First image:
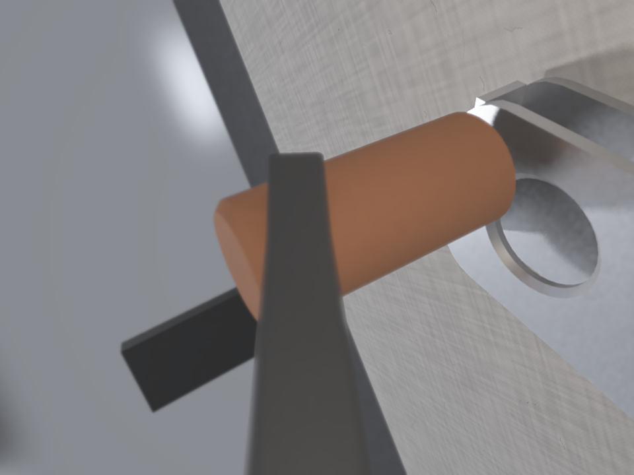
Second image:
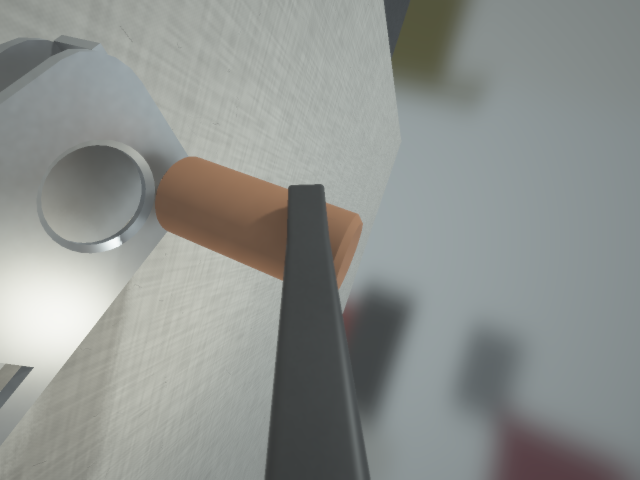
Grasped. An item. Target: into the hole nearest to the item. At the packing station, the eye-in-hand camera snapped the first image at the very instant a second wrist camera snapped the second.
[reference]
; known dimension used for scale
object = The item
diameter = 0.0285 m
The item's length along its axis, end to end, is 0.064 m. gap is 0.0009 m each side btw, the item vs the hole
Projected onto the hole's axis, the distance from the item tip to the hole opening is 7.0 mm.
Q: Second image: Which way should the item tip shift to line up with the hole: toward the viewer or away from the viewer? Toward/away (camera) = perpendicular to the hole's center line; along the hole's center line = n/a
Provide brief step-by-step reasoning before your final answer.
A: The second image: tip at [183, 194], hole at [106, 198]
The first image: tip at [474, 166], hole at [535, 237]
Let g be the gap along the axis, d the offset away from the second image's camera, and s the offset downward in the second image
s ≈ -10.2 mm
In the second image it looks 19.5 mm out along the axis: 0.64 g + 0.77 d + 0.06 s = 19.5
In the first image it looks 2.1 mm out along the axis: 0.77 g - 0.41 d - 0.49 s = 2.1
Solving: g = 7.0 mm, d = 20.3 mm
Answer: Toward
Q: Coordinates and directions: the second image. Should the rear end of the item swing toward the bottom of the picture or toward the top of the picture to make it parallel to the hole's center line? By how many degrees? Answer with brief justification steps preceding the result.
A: Tip at [183, 194]
50 mm back along its center line: [309, 243]
If it were straight, that would be at [308, 239]
The difference has a component of 3.2 px toward the bottom of the picture
At about 3.14 px/mm, that's 3.2 / 3.14 = 1.0 mm
Its rear end leans asin(1.0 / 50) = 1° that way, so its tip points toward the top of the picture
Answer: 1° up
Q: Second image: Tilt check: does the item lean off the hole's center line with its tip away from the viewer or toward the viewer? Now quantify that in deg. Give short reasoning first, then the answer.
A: If it were straight, the item would be seen about 49° from end-on
It's seen about 52° from end-on
Its rear end leans 52 - 49 = 3° away from the viewer, so its tip points toward the viewer
Answer: 3° toward
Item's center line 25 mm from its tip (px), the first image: [393, 201]
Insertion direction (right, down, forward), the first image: [0.86, -0.41, 0.30]
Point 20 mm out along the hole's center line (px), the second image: [157, 219]
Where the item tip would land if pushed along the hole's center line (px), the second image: [167, 188]
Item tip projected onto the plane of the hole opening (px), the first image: [495, 156]
